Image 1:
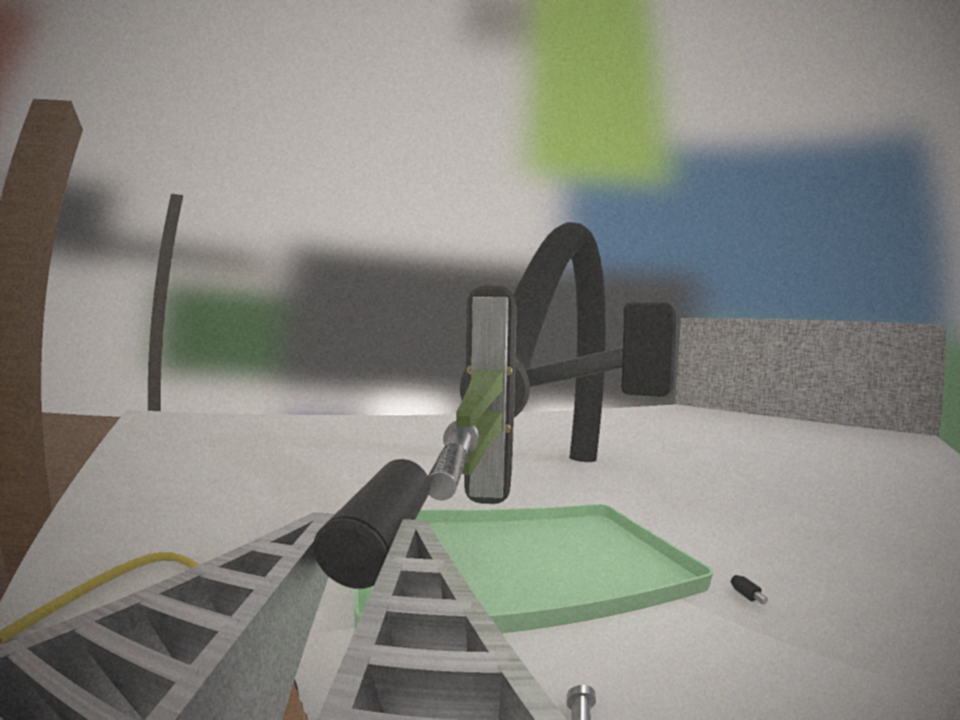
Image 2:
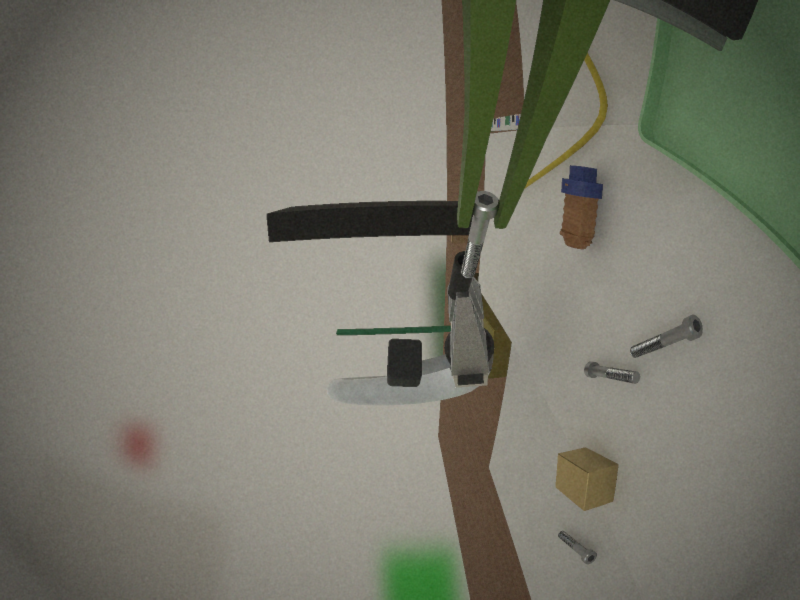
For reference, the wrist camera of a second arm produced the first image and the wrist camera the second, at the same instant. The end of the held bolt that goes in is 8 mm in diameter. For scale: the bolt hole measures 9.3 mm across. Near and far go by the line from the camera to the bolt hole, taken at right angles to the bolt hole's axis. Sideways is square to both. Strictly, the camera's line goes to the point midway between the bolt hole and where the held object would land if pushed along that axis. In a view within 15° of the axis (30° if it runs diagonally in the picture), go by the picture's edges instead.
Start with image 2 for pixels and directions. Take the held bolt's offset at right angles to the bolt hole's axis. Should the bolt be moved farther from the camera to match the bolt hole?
Yes
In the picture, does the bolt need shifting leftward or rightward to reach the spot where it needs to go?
It needs shifting leftward.
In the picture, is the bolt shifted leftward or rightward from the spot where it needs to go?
It's shifted rightward.
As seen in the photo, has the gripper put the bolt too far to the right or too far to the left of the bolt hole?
It has put it too far to the right.
